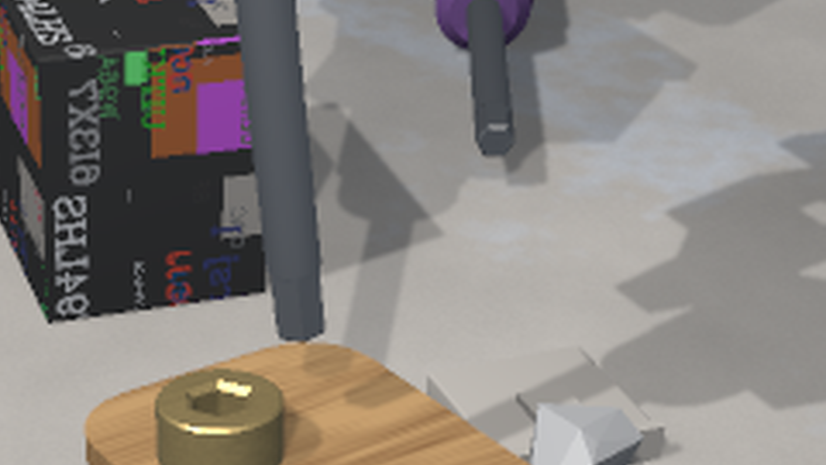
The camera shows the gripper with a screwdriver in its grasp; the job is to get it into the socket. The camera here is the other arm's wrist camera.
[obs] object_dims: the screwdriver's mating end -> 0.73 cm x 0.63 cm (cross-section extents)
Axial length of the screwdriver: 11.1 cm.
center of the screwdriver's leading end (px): (300, 331)
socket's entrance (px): (219, 398)
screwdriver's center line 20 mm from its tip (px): (286, 196)
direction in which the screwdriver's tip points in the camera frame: [0.12, 0.80, 0.59]
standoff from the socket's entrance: 6 mm
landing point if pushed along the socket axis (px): (300, 370)
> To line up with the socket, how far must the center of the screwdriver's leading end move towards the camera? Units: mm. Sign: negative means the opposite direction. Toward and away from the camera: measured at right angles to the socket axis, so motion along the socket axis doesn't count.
8
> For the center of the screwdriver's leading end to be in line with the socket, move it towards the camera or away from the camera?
towards
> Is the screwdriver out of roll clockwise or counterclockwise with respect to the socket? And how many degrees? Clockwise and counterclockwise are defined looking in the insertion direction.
Unclear from this view: probably between 22 degrees clockwise and 8 degrees counterclockwise. A closer look or another angle would help.
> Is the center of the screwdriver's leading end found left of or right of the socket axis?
right
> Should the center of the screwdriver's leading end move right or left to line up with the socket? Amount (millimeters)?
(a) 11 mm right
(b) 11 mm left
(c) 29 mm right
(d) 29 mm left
b
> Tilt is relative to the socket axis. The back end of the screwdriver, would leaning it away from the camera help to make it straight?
Yes
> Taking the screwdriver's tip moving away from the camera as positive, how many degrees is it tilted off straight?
3°
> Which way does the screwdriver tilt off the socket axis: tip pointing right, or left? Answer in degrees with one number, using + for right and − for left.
6
